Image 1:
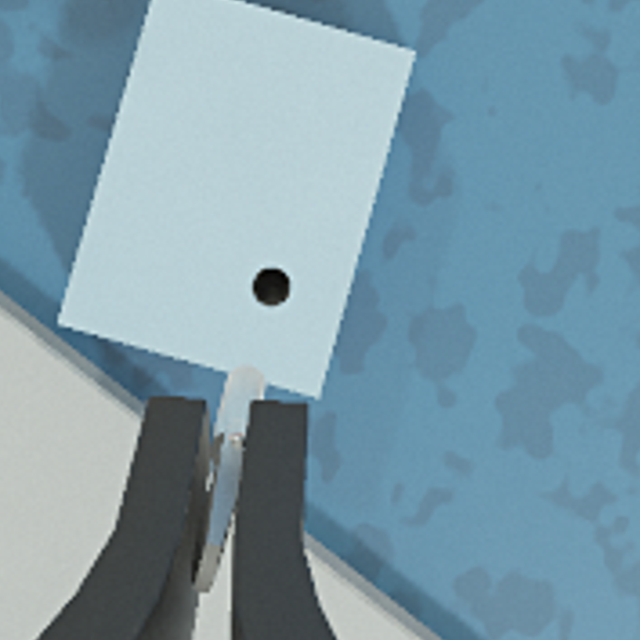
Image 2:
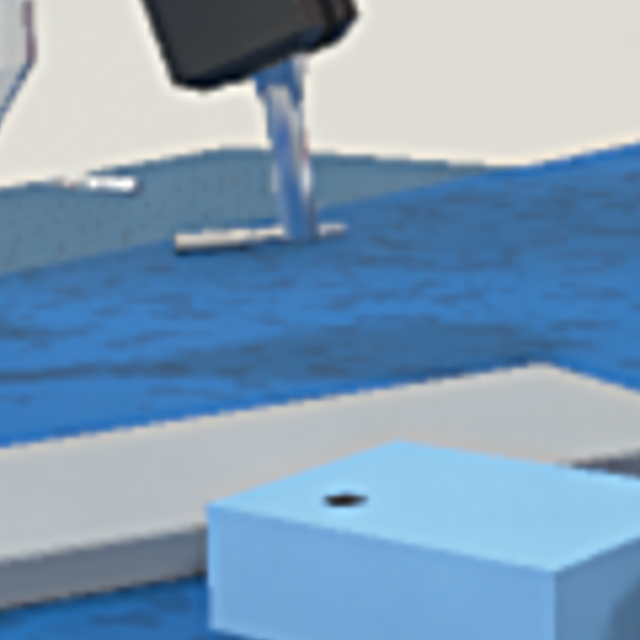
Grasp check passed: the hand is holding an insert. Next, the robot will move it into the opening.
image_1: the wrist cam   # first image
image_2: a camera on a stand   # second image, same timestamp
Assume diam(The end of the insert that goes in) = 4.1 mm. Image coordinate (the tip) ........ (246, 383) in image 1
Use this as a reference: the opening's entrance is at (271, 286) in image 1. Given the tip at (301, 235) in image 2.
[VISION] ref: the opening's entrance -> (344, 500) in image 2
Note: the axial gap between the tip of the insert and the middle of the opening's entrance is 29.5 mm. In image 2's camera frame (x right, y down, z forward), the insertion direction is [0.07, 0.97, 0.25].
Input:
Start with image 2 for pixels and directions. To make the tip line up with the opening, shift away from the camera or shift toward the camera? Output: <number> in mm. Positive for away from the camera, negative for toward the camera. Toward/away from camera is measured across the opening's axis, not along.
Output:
-2.9

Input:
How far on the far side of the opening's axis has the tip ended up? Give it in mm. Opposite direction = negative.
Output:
2.9

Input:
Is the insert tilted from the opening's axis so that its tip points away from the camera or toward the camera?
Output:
toward

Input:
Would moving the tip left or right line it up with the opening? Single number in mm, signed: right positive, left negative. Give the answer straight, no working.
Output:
3.8

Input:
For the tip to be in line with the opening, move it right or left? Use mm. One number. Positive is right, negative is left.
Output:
3.8

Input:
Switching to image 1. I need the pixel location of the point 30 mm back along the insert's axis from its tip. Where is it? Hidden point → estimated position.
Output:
(216, 525)

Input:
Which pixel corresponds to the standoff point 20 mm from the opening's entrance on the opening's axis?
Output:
(262, 319)

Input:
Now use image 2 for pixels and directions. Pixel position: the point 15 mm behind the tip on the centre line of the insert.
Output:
(281, 100)

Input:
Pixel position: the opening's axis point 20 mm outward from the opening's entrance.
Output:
(339, 324)

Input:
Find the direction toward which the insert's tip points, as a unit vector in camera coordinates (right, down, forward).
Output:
[0.17, 0.97, 0.17]

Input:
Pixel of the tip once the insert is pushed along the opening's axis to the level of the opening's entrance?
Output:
(309, 494)

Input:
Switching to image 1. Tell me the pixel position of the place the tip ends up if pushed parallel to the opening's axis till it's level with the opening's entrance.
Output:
(262, 323)

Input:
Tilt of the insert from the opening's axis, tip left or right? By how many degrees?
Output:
right, 1 deg

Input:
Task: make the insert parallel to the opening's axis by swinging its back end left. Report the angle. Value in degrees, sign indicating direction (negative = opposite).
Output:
-1

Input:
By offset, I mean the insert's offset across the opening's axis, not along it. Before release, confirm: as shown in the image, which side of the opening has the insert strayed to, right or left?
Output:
Left

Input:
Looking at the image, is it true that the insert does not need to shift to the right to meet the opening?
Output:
No
